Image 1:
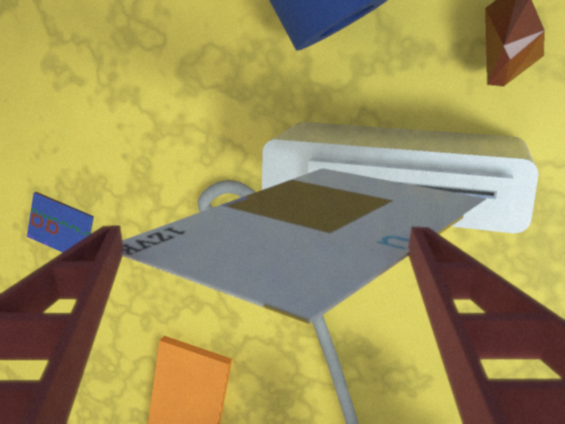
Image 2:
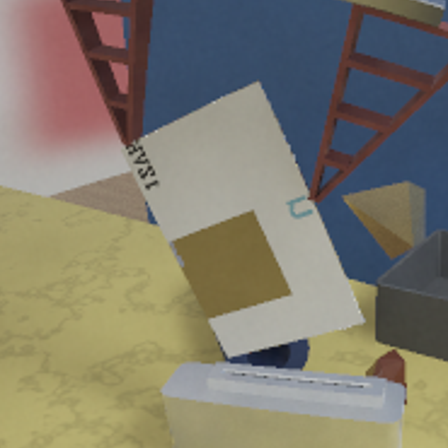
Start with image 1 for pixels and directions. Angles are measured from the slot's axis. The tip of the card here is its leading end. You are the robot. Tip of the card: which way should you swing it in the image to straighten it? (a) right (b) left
b

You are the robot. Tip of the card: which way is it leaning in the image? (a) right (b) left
a

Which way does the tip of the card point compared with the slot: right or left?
Right

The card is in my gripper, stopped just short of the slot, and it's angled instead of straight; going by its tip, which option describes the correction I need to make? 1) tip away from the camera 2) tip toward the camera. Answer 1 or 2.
1

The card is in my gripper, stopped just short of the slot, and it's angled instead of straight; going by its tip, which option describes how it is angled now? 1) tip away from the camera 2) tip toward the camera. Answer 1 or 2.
2

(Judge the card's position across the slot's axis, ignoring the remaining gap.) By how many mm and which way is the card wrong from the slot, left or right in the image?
2 mm left

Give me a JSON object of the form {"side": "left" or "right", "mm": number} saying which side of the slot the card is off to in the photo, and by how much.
{"side": "left", "mm": 2}

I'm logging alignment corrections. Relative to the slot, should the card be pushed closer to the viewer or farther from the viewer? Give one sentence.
It should be pushed farther from the viewer.
